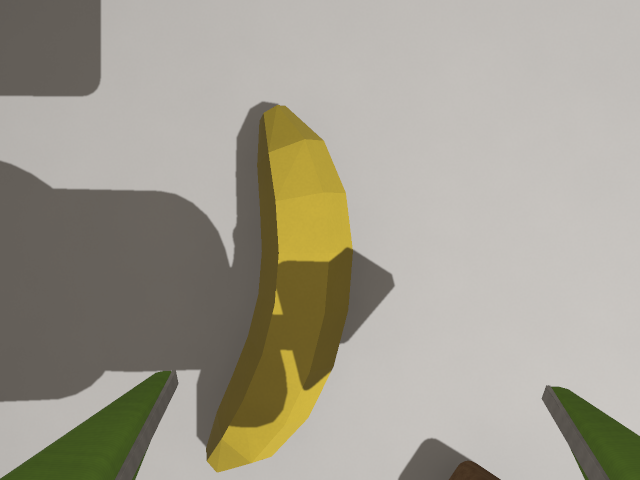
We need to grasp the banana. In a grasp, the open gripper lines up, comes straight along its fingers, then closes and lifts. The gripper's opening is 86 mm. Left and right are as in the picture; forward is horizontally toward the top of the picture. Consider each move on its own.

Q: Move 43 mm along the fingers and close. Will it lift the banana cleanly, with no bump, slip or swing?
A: Yes.

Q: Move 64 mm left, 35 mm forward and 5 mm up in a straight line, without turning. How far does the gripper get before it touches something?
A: All the way

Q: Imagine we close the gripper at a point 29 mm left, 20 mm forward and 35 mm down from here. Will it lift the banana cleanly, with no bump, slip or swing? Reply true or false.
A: true

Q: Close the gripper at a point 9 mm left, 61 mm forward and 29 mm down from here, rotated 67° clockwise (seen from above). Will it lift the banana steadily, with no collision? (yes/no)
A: no

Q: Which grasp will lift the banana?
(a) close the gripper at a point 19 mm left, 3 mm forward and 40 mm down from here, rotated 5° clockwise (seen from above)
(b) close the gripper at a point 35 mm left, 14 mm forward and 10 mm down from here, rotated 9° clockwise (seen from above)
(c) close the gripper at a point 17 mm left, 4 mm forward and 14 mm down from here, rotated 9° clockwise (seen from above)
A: (a)

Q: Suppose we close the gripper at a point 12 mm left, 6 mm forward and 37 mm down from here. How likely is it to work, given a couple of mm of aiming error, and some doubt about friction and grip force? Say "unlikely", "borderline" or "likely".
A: likely
